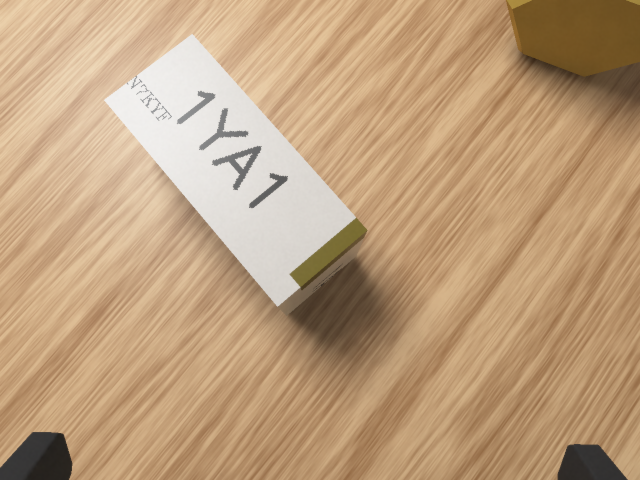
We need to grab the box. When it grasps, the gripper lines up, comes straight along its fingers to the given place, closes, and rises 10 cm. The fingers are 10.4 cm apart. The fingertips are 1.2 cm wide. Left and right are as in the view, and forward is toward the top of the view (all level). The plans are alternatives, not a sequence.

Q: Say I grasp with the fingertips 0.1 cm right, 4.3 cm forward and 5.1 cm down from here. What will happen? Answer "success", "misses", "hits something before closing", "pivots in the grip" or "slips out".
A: slips out

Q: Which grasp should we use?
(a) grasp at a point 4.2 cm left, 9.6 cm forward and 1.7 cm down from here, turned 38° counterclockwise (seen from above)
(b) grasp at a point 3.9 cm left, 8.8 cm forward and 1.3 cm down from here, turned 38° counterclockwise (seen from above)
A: (a)

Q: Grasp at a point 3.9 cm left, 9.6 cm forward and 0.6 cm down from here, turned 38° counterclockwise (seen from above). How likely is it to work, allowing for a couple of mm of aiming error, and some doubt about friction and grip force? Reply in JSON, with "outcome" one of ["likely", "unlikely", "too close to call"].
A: {"outcome": "unlikely"}

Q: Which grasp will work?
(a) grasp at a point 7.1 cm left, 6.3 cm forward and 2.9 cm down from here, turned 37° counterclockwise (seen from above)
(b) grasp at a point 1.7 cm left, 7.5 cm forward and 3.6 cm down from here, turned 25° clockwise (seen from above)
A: (b)

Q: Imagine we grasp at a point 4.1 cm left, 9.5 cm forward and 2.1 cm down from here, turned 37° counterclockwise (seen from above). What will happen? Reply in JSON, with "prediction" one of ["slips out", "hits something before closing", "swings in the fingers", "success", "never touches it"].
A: {"prediction": "success"}

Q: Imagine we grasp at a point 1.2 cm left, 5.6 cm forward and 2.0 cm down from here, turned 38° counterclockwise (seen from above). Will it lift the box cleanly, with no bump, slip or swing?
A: Yes.

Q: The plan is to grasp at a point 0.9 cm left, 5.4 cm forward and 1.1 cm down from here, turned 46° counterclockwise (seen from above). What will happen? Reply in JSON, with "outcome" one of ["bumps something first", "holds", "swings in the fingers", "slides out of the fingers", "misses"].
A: {"outcome": "misses"}

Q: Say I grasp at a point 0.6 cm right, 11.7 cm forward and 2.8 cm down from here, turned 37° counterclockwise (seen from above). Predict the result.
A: A finger hits the box on the way in.

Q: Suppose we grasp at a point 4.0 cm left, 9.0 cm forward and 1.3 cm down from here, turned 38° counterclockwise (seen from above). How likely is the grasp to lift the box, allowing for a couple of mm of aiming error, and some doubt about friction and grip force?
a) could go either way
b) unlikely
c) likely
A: a
